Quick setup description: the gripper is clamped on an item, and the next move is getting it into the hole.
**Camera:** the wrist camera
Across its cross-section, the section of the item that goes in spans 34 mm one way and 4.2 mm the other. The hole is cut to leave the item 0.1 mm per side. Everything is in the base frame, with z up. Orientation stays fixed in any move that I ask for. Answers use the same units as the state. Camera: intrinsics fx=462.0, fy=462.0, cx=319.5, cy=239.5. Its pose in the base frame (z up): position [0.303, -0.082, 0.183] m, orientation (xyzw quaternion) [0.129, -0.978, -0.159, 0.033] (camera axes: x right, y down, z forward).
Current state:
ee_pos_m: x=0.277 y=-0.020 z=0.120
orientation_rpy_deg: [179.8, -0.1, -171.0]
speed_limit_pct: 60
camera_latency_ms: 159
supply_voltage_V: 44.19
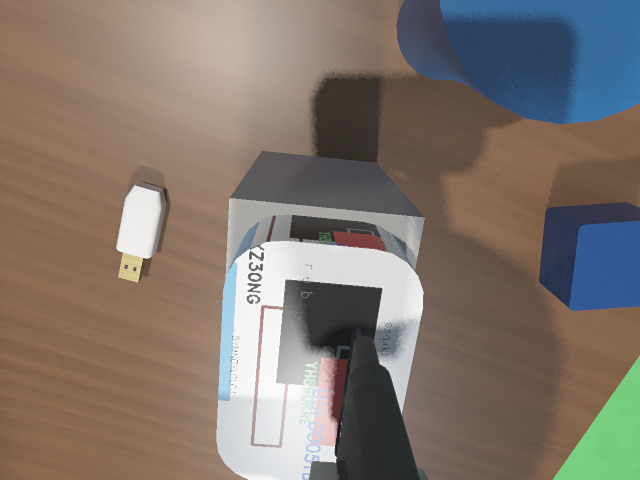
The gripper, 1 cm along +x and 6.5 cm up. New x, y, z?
x=0.287 y=-0.020 z=0.185
